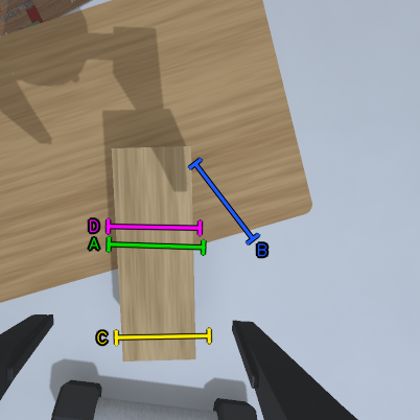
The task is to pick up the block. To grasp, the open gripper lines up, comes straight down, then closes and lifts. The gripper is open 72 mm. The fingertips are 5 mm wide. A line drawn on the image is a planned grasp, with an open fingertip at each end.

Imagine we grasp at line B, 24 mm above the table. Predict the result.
A finger hits the block on the way in.
